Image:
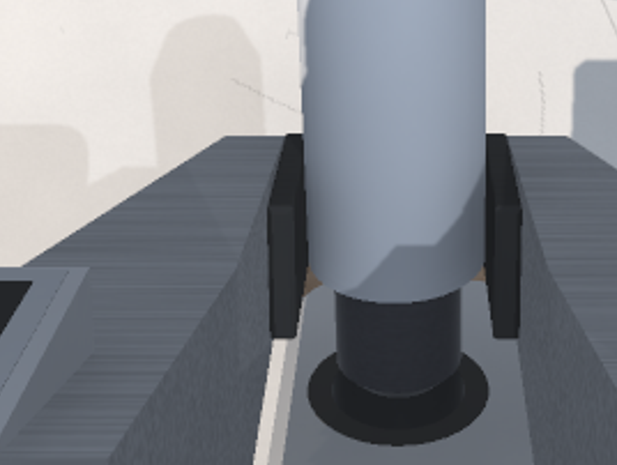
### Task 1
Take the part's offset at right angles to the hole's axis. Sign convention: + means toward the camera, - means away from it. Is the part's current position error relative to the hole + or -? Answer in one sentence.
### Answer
The error is -.

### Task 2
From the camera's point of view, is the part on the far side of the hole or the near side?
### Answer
The far side
